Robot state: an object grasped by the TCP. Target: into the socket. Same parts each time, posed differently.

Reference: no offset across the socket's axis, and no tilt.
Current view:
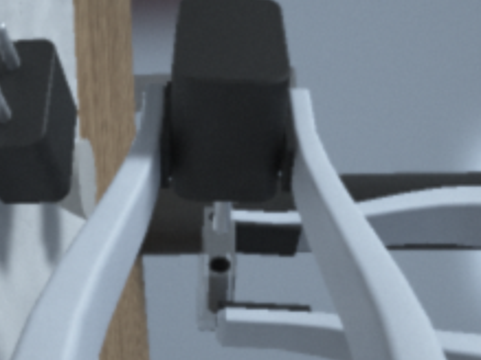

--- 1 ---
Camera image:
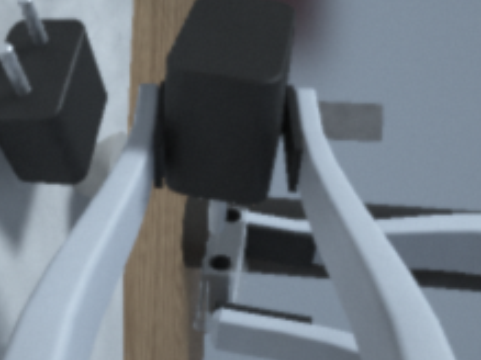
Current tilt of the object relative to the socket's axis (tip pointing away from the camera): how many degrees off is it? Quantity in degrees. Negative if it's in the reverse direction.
1
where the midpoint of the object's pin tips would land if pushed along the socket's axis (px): (221, 225)
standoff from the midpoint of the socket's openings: 7.4 mm

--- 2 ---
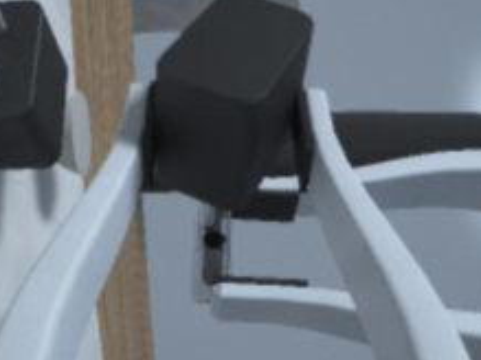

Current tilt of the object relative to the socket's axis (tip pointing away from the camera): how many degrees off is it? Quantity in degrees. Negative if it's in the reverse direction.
-1
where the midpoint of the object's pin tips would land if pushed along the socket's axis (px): (221, 204)
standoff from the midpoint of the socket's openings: 2.7 mm

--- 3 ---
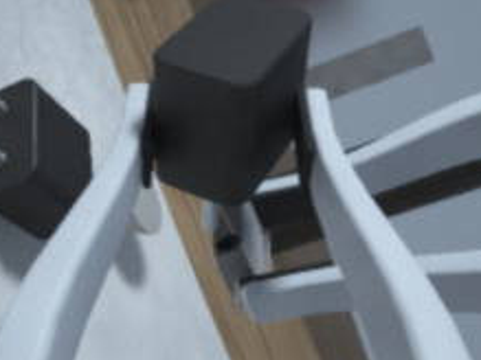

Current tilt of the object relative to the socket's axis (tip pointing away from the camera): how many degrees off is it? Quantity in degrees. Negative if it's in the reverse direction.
7
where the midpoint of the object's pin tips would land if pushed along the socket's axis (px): (232, 218)
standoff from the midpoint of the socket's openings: 5.4 mm

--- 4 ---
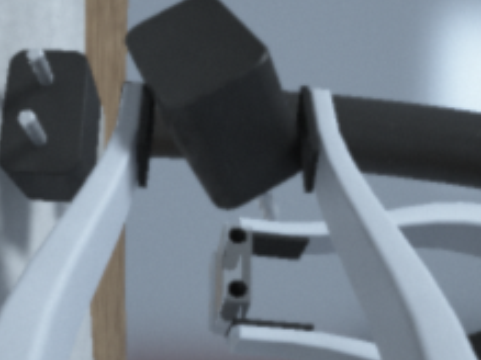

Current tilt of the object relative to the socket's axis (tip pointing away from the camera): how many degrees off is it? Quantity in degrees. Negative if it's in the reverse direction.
-1
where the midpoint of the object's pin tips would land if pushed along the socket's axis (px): (237, 255)
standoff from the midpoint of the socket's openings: 33.6 mm

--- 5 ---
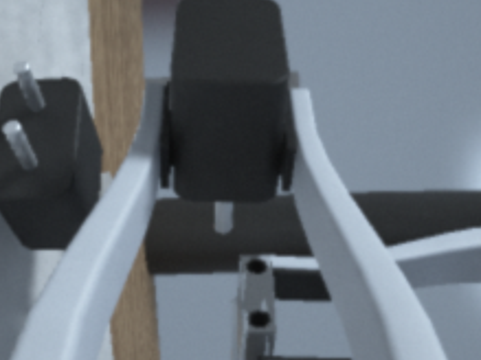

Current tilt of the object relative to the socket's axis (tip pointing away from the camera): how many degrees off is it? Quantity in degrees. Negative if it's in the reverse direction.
1
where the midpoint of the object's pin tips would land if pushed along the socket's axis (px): (220, 247)
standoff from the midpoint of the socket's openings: 17.3 mm
